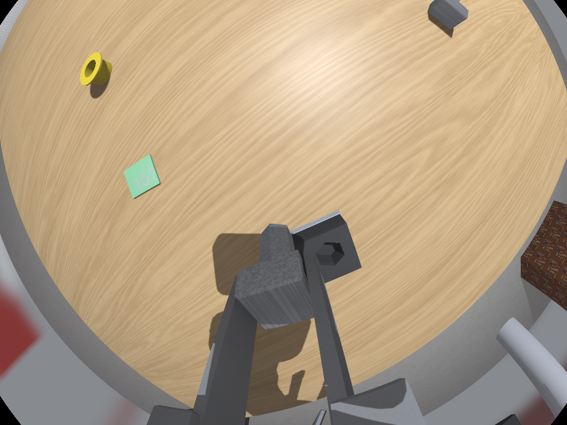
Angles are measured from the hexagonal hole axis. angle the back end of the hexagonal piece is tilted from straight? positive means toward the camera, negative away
-8°
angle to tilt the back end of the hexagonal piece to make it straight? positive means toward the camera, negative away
+8°
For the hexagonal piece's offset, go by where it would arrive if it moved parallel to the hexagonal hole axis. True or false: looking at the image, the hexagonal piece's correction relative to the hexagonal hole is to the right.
True
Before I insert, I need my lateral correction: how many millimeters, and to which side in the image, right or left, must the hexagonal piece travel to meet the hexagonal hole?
30 mm, right
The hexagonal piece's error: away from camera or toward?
Toward the camera.
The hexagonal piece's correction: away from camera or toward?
Away from the camera.
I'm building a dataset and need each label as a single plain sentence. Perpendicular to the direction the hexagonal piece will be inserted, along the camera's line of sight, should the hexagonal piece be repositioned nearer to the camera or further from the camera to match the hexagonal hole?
It should be repositioned further from the camera.
